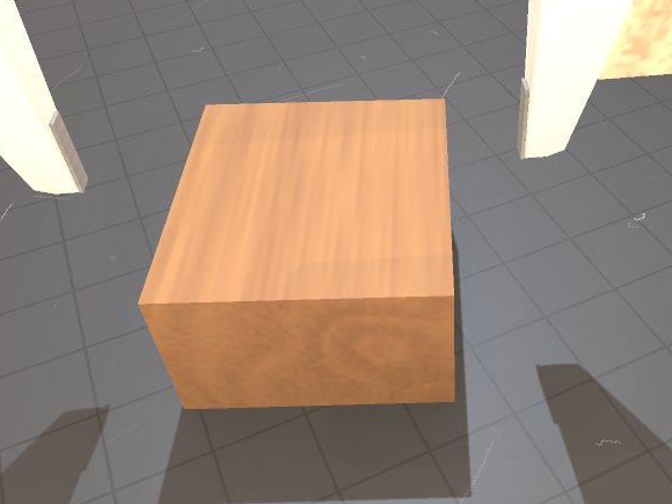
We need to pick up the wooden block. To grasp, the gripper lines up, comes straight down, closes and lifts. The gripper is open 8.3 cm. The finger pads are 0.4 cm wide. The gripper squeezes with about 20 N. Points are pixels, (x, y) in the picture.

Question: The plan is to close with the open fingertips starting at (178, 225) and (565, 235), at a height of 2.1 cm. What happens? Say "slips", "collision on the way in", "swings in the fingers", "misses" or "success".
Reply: success
